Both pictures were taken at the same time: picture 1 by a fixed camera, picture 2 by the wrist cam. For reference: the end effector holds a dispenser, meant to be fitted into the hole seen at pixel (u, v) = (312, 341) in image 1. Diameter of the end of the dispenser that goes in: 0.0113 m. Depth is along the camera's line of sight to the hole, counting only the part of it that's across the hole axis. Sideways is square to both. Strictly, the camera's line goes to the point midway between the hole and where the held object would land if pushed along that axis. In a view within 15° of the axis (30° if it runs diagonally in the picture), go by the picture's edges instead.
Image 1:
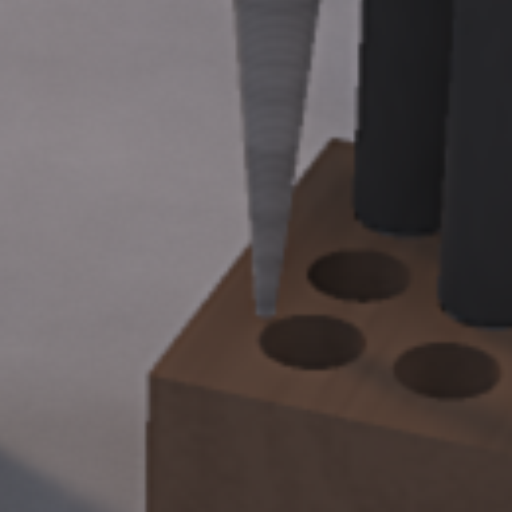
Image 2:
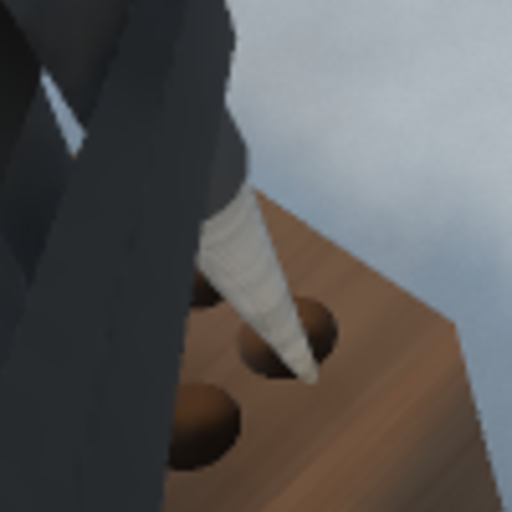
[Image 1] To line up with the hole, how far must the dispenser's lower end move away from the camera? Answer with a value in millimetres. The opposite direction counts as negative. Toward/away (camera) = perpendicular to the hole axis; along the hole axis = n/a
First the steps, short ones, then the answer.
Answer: Image 1: bottom at (265, 313), hole at (312, 341)
Image 2: bottom at (309, 375), hole at (287, 336)
Let g be the gap along the axis, d the offset away from image 1's camera, and s the offset to the right in image 1
s ≈ -5.7 mm
In image 1 it looks 3.2 mm out along the axis: 0.86 g + 0.52 d = 3.2
In image 2 it looks -5.2 mm out along the axis: 0.62 g - 0.58 d + 0.53 s = -5.2
Solving: g = 0.9 mm, d = 4.7 mm
Answer: -4.7

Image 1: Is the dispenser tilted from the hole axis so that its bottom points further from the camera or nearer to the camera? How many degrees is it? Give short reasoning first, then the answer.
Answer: If it were straight, the dispenser would be seen about 59° from end-on
It's seen about 68° from end-on
Its tail end leans 68 - 59 = 9° further from the camera, so its bottom points nearer to the camera
Answer: 9 degrees nearer
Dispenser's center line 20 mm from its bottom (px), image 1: (271, 153)
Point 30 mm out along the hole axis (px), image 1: (321, 114)
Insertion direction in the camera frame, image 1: [0.00, 0.80, 0.60]
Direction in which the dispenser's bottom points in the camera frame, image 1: [-0.02, 0.88, 0.47]
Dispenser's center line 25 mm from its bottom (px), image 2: (246, 272)
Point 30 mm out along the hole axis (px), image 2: (229, 176)
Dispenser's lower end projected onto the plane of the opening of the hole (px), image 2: (311, 379)
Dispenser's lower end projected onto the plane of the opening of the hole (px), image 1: (265, 319)
